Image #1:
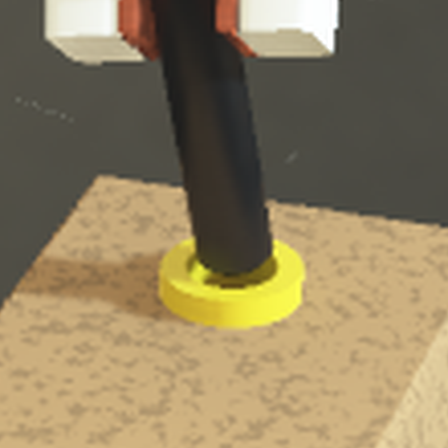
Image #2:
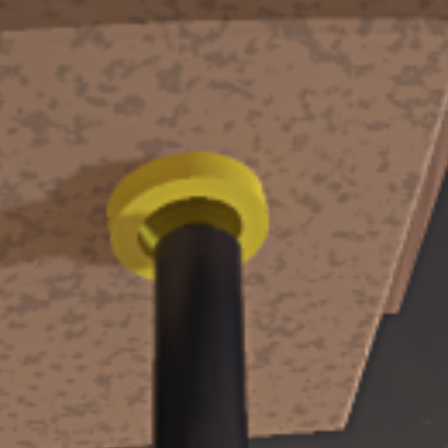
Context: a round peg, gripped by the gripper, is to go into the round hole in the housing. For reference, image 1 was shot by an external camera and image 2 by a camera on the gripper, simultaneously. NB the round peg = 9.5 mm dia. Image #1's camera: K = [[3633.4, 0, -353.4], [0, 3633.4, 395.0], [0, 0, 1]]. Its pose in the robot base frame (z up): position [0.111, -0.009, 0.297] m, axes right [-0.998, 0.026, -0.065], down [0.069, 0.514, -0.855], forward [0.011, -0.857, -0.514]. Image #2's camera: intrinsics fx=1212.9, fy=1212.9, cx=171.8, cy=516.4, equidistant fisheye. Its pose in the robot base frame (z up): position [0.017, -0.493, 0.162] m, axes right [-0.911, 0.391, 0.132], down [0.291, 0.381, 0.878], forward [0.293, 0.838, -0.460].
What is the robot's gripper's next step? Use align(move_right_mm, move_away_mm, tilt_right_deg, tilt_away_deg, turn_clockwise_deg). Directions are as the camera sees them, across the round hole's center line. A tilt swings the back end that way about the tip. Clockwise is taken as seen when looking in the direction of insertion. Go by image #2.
align(-0.6, -0.2, 8, -6, 0)

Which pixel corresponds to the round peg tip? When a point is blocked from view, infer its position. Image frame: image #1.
(237, 262)

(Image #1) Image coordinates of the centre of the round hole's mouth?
(231, 266)

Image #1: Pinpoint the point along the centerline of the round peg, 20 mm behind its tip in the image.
(213, 125)

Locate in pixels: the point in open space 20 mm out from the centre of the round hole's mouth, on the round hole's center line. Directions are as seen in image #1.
(234, 120)

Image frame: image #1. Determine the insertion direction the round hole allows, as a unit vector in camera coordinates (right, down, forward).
[0.06, 0.86, 0.51]

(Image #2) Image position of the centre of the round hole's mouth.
(190, 232)

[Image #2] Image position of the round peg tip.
(197, 238)

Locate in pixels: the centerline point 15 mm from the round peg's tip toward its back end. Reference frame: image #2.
(199, 361)

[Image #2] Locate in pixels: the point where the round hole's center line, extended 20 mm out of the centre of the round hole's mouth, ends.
(219, 385)

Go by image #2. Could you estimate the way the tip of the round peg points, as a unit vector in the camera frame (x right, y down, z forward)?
[0.00, -0.94, 0.35]

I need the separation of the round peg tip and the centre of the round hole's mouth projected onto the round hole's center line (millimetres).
0.7

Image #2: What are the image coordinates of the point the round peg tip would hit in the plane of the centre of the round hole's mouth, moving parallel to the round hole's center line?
(196, 233)

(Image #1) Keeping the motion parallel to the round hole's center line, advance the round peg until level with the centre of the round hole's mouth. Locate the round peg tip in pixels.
(236, 267)
